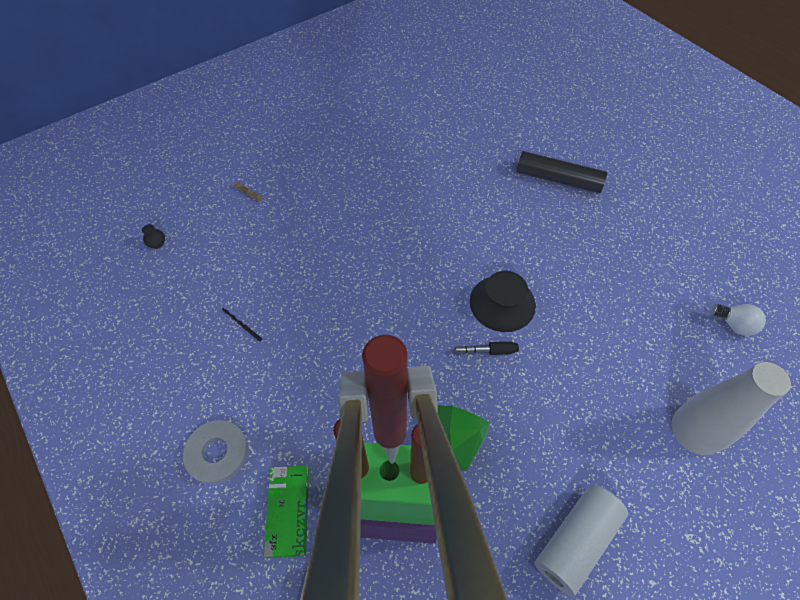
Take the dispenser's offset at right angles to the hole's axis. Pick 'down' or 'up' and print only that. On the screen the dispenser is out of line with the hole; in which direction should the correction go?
up

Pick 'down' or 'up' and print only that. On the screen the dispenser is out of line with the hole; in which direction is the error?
down

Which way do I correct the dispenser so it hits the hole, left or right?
left

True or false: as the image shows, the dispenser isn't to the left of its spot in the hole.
True
